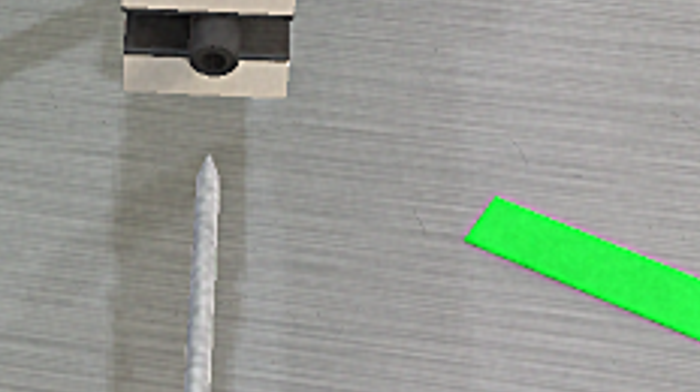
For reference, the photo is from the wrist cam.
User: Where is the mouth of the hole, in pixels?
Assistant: [213, 61]
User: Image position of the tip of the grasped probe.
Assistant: [209, 156]
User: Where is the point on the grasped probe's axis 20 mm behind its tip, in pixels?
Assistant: [201, 294]
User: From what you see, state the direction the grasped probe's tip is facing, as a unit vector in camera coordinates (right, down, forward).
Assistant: [0.00, -0.66, 0.75]
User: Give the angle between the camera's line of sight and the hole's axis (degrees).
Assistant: 46
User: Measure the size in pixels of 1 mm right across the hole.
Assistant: 8.8
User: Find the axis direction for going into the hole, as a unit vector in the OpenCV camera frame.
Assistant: [0.01, -0.75, 0.67]
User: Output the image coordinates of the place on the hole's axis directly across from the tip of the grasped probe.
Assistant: [208, 161]
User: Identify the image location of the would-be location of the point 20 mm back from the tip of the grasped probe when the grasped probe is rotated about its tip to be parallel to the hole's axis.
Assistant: [201, 310]
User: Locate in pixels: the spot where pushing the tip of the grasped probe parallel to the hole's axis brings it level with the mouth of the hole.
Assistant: [213, 55]
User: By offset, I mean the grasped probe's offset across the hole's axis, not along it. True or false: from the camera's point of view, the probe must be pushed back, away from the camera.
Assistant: True
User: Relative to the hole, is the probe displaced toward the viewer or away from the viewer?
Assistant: Toward the viewer
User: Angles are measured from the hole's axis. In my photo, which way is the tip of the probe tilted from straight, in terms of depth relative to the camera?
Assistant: Away from the camera
